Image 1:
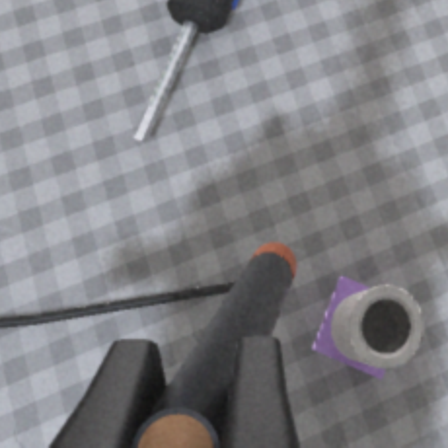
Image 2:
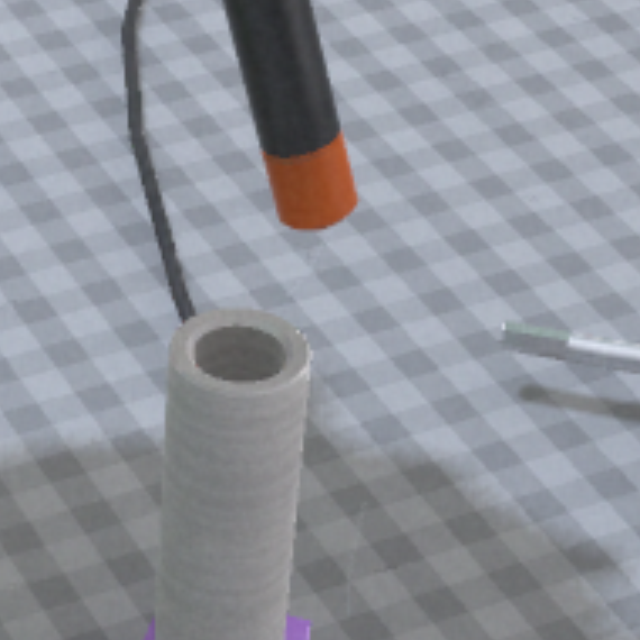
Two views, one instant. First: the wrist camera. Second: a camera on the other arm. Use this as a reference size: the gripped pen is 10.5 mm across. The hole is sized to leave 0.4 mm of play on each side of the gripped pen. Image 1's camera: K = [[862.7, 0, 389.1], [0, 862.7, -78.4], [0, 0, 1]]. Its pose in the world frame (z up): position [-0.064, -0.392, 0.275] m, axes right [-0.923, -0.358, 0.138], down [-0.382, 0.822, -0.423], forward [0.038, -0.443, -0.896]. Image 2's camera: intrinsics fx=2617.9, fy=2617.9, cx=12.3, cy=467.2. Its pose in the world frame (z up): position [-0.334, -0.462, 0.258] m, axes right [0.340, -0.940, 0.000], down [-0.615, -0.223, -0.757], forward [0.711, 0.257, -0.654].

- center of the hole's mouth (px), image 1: [386, 326]
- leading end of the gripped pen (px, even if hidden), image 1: [274, 265]
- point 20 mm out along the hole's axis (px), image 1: [399, 325]
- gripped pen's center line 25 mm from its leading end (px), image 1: [259, 294]
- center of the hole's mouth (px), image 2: [239, 348]
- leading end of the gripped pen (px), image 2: [319, 213]
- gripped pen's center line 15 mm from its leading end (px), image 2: [294, 112]
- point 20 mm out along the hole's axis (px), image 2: [249, 213]
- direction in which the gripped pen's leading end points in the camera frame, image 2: [0.27, 0.80, 0.54]
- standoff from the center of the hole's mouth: 0.14 cm
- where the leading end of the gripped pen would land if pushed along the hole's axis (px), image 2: [318, 222]
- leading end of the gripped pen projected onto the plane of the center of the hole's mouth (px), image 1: [274, 265]

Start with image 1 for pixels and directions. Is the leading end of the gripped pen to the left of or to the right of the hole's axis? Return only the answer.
left

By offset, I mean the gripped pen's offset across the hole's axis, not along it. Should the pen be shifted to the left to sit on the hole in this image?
No

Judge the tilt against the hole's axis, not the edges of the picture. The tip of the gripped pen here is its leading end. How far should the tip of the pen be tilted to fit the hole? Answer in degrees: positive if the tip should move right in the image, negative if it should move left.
-6.8°

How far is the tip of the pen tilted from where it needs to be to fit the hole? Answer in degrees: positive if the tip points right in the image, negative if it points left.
+6.8°

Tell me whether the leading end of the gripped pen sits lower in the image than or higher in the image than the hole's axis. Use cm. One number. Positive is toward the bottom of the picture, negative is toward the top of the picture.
-1.25

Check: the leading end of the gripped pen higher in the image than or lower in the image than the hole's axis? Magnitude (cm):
1.25 cm higher

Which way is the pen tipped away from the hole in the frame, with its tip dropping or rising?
rising

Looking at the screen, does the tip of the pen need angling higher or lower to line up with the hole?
Lower
